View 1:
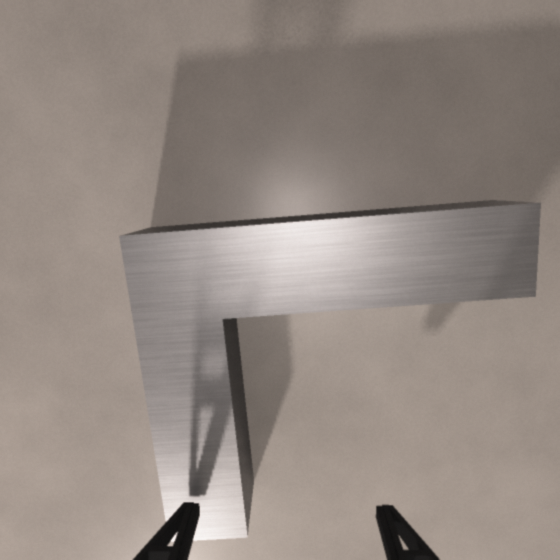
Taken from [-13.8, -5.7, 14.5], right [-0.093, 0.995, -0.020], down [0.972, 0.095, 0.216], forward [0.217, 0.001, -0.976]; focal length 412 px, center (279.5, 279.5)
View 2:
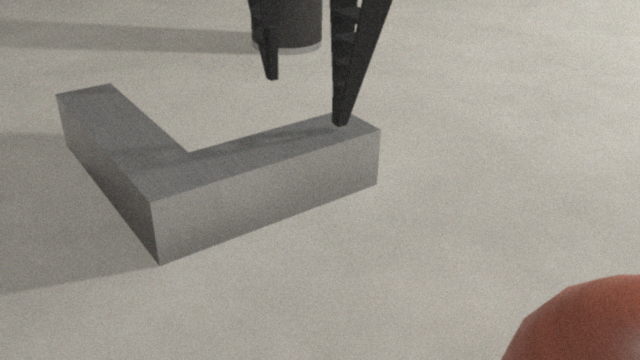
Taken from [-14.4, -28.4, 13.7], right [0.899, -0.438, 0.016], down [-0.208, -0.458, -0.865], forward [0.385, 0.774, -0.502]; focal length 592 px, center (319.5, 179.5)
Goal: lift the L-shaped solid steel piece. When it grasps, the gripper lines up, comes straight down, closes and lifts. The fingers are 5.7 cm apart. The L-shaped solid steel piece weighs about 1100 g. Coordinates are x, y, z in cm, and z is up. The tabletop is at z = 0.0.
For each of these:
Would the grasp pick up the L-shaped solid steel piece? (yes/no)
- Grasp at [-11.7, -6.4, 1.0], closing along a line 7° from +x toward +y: yes
